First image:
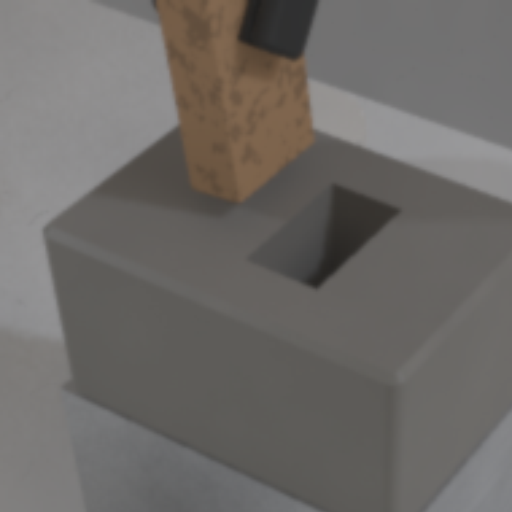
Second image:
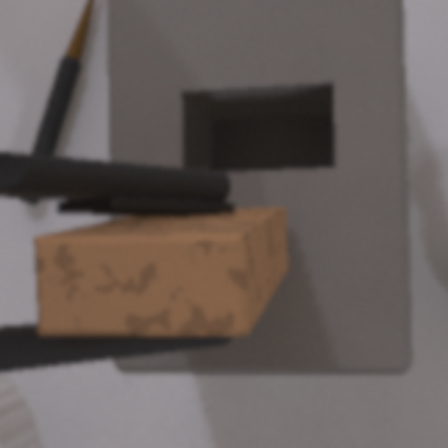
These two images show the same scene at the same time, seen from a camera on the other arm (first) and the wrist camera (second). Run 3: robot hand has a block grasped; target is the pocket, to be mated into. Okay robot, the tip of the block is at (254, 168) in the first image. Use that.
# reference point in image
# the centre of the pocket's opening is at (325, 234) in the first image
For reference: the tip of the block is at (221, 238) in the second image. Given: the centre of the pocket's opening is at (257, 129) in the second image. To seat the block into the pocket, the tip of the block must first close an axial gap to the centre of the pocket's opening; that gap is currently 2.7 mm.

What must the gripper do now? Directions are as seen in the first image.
Swing the block's top 5° to the right and 3° toward the viewer, pivoting on its bottom. Move the block 12.4 mm to the right and 17.1 mm toward the viewer. Then push it straight in.
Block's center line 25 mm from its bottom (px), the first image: (234, 36)
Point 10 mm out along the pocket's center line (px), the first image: (324, 185)
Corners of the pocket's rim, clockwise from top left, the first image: (244, 259), (332, 182), (402, 209), (317, 289)
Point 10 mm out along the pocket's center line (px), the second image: (250, 120)
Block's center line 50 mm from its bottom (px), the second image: (162, 272)
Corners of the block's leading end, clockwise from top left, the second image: (161, 214), (282, 211), (283, 264), (162, 265)
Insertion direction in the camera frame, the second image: [0.19, 0.02, 0.98]
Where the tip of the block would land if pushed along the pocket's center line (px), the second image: (223, 239)
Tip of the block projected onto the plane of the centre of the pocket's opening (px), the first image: (255, 180)
